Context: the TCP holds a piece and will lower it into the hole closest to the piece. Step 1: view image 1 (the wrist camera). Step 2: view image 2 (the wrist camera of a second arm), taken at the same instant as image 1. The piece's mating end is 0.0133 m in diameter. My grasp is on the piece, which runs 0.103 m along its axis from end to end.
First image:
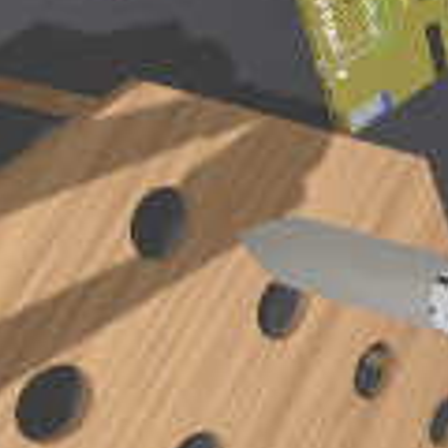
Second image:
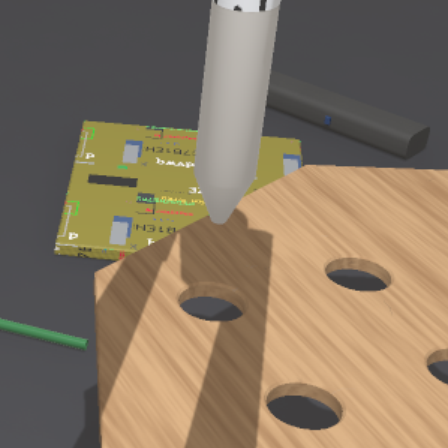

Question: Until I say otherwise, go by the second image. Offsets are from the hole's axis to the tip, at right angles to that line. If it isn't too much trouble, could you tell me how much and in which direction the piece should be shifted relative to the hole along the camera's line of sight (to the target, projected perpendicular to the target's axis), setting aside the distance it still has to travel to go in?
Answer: 2 mm toward the camera
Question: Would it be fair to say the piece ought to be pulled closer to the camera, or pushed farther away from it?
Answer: pulled
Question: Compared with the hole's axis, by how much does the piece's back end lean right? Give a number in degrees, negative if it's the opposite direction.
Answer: -1
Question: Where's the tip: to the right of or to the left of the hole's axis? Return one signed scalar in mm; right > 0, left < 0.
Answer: -1
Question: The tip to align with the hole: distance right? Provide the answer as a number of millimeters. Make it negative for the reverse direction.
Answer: 1
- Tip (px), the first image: [246, 237]
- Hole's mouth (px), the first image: [166, 225]
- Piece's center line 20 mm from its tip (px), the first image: [323, 259]
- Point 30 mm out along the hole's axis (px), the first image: [278, 257]
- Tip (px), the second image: [218, 220]
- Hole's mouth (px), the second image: [212, 301]
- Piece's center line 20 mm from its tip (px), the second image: [228, 139]
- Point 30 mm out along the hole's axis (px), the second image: [229, 186]
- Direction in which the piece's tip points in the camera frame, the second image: [0.01, 0.82, 0.57]
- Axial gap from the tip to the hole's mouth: 20 mm
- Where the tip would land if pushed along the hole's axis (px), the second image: [207, 296]
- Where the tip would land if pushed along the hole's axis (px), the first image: [171, 215]
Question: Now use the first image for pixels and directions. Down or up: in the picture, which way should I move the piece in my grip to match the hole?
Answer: down
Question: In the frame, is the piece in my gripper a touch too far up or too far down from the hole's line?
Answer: up
